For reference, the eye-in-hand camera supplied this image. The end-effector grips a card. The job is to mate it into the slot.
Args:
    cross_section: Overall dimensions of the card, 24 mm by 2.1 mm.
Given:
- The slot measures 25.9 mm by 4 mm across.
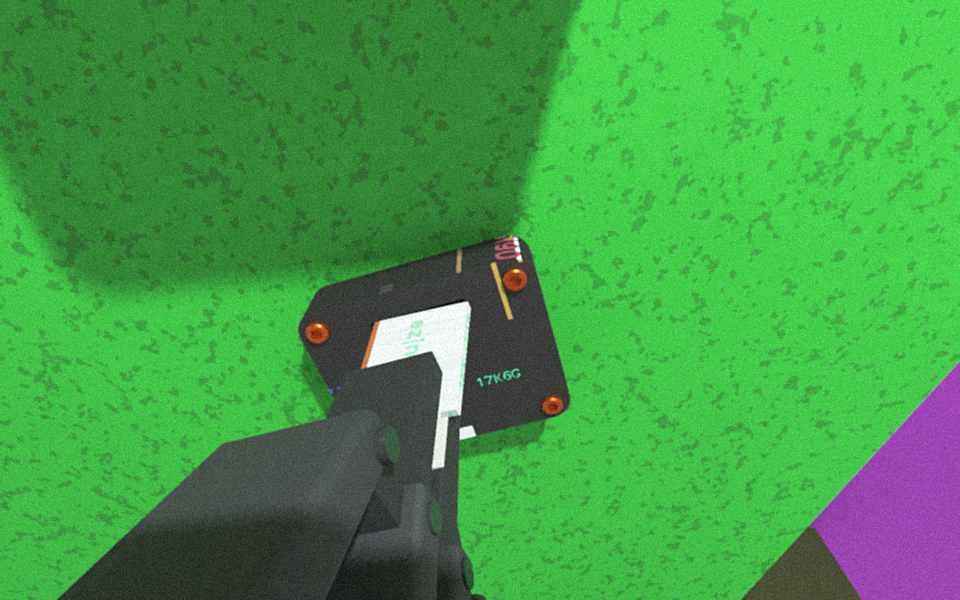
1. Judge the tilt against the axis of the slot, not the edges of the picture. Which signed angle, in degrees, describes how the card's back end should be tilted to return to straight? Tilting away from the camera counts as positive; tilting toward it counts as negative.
-10°
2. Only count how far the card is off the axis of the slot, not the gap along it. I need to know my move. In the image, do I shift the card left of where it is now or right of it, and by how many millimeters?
Left of it, 0.7 mm
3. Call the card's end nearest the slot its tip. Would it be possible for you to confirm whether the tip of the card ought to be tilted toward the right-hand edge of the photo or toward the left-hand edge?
It ought to be tilted toward the left-hand edge.
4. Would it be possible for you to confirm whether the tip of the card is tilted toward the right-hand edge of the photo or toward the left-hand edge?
It is tilted toward the right-hand edge.
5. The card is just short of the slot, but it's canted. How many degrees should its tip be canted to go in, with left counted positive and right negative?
+2°
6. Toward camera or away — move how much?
5.5 mm away from the camera.
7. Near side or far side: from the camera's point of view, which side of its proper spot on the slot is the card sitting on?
Near side
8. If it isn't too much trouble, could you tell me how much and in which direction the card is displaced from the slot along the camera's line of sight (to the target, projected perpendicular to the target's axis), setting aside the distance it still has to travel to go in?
5.5 mm toward the camera
